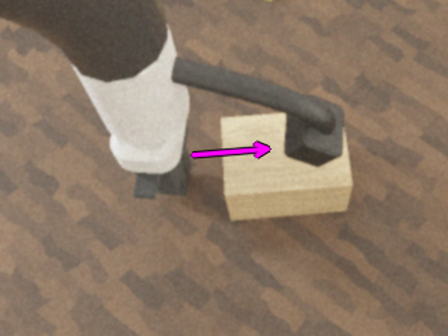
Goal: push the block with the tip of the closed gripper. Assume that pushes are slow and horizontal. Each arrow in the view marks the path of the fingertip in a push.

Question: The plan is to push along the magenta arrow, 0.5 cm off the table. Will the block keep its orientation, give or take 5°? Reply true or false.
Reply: false
